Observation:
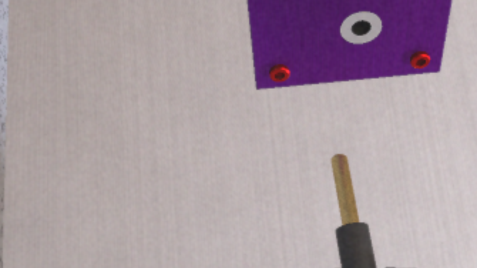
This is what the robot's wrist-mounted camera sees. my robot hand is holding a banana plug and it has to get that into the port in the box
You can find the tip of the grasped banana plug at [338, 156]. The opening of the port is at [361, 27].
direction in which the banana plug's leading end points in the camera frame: [-0.16, -0.86, 0.48]
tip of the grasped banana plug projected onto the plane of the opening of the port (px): [333, 126]
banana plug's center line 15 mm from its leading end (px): [349, 216]

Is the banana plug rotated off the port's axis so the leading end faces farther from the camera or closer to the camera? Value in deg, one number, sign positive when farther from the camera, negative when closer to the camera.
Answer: -13

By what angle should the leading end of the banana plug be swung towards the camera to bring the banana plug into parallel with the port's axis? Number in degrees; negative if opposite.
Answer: -13
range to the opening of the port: 15.3 cm
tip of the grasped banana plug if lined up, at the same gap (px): [368, 58]

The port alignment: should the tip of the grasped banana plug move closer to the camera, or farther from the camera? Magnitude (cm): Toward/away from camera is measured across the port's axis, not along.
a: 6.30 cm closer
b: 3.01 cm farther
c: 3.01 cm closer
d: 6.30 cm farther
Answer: c

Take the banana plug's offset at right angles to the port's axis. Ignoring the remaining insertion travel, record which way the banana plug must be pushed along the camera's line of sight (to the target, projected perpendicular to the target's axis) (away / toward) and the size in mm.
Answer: Toward, 30.1 mm
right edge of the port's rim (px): [371, 25]

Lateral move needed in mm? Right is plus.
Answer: 10.9 mm

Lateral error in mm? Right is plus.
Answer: -10.9 mm
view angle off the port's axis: 43 degrees
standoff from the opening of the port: 0.93 cm
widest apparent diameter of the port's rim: 20 px
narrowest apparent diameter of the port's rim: 15 px
